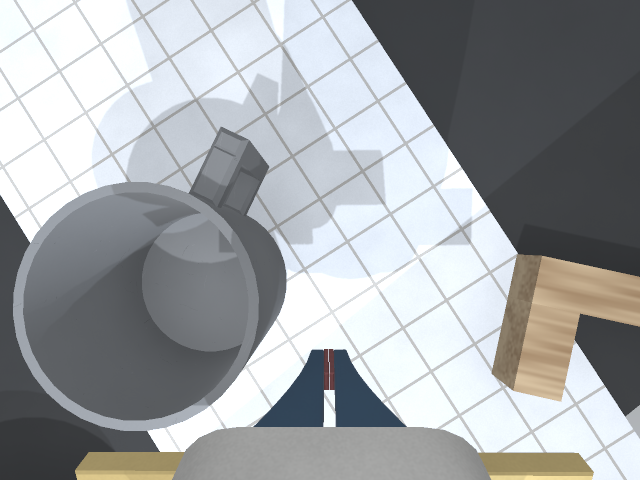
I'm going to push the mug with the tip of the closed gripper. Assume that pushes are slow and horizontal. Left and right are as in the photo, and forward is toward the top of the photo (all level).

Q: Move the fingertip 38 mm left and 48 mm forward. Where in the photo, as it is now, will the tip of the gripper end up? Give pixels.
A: [235, 234]

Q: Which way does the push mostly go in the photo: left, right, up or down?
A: up

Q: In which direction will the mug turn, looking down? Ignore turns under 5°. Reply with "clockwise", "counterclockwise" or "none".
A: counterclockwise

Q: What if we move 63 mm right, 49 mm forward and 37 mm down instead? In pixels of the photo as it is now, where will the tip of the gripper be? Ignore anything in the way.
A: [454, 236]

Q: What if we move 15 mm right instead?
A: [365, 357]
